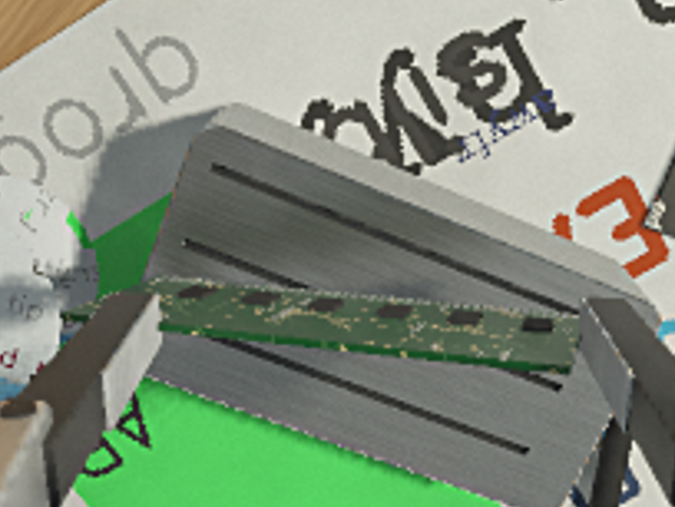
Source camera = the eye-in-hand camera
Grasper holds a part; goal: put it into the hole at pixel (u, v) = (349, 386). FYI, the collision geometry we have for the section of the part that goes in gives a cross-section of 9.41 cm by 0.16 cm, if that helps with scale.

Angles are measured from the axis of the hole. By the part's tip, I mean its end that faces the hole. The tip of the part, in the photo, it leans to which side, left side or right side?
right
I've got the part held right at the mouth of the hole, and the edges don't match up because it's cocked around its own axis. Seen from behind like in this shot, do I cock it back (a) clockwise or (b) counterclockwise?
a
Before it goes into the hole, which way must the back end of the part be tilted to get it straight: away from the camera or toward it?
The back end must be tilted 6° away from the camera.
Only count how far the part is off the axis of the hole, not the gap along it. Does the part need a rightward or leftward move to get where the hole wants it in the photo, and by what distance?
Leftward, 1.7 mm
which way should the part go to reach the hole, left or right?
left
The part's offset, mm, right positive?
1.7 mm
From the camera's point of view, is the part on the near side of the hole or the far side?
The near side.
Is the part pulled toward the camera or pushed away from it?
pulled
